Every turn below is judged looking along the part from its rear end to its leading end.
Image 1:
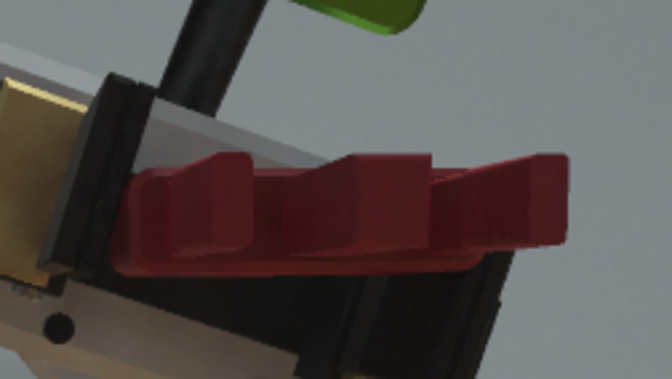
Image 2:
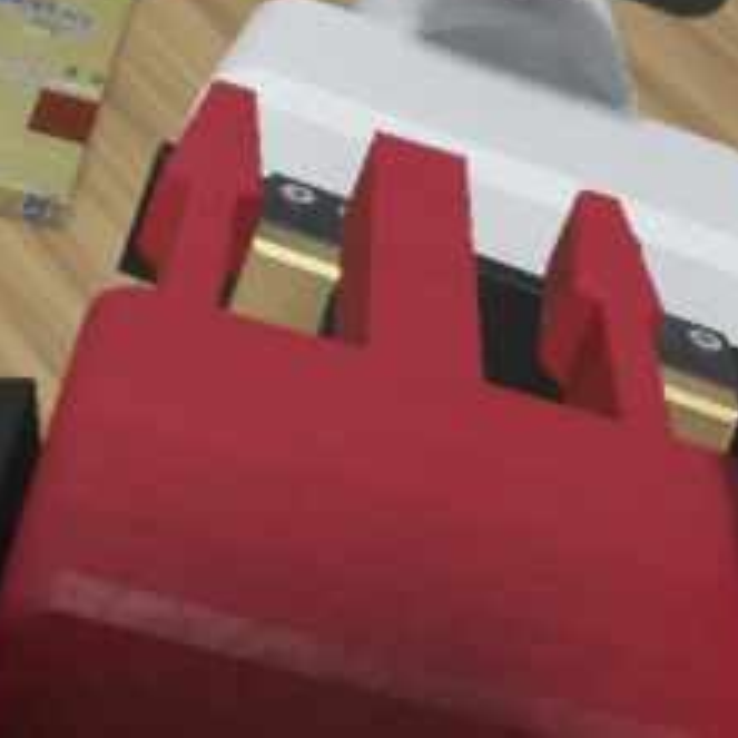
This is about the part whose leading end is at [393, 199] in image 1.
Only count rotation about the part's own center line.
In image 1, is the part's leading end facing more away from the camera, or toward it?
Toward
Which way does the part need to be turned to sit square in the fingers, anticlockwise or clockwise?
Anticlockwise
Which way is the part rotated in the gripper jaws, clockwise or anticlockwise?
Clockwise
